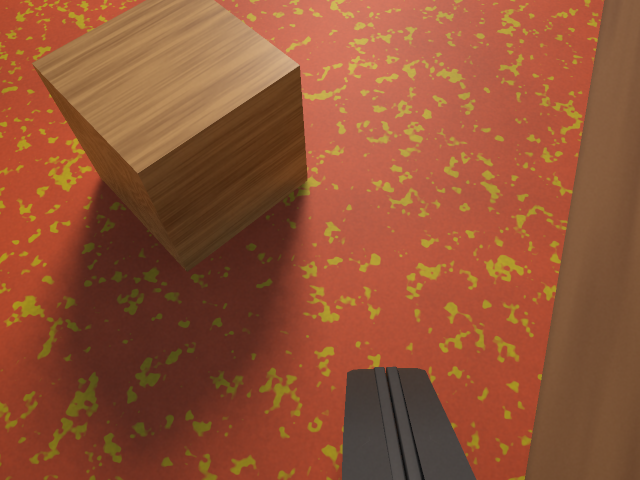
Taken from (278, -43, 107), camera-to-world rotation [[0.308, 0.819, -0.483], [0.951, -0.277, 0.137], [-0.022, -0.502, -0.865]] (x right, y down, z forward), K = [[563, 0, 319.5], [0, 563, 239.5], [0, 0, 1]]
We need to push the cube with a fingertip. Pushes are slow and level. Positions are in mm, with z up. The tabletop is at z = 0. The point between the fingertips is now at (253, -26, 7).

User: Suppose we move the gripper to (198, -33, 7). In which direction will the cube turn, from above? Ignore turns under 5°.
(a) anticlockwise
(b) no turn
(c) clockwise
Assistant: a

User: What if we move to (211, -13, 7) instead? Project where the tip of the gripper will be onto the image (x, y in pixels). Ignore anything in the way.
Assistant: (368, 179)

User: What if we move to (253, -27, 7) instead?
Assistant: (379, 382)
